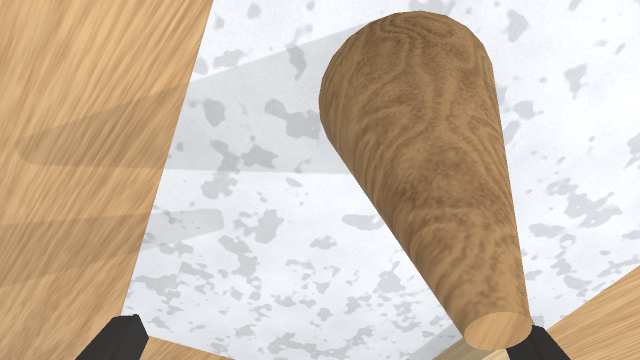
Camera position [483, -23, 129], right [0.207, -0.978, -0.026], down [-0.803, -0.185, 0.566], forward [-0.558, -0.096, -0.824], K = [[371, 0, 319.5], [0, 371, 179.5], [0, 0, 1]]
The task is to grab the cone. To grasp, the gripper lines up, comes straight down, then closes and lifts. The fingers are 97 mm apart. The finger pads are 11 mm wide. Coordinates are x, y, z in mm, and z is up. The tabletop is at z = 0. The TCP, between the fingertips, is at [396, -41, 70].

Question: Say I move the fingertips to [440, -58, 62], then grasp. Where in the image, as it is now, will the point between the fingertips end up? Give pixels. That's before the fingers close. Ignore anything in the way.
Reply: [446, 191]

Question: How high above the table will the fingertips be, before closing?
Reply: 62 mm

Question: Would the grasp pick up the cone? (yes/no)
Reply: yes

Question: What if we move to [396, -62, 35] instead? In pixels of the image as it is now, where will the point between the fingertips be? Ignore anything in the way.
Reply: [385, 247]

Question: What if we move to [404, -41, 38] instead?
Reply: [332, 224]
